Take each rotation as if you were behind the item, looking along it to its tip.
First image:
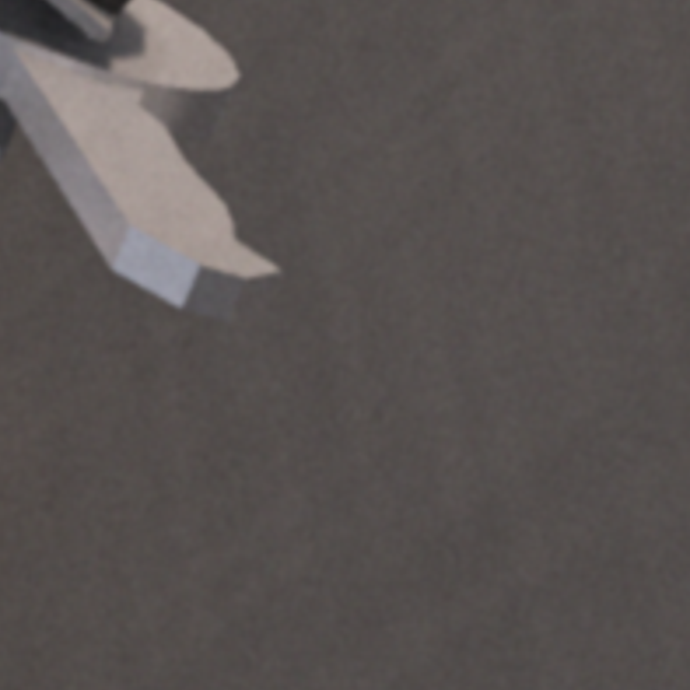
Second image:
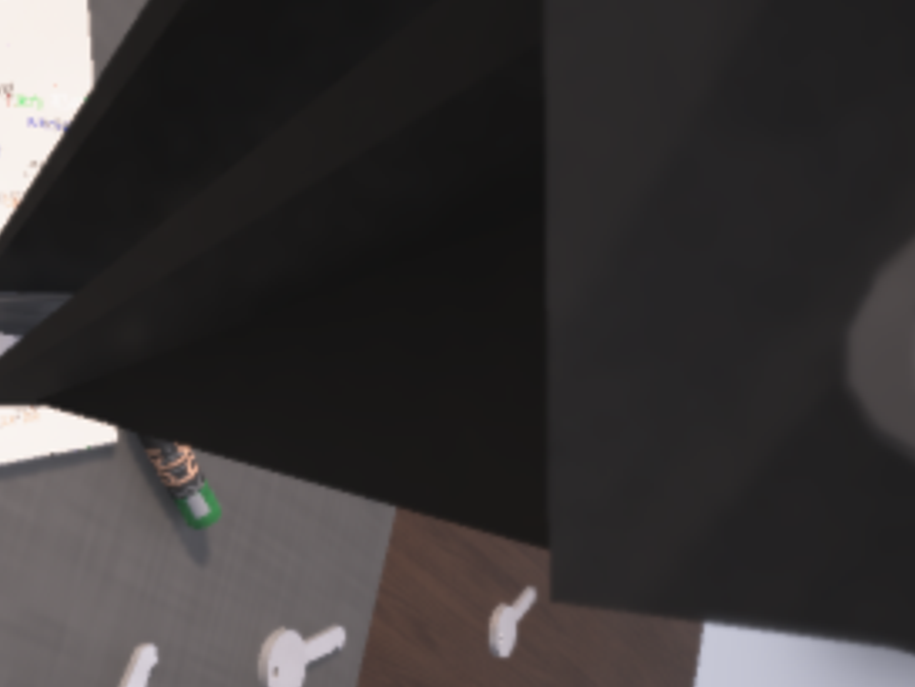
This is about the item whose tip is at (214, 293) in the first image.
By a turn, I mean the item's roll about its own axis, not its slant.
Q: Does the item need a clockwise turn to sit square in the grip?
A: No
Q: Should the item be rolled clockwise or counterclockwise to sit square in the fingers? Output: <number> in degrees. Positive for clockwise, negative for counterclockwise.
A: -19.2
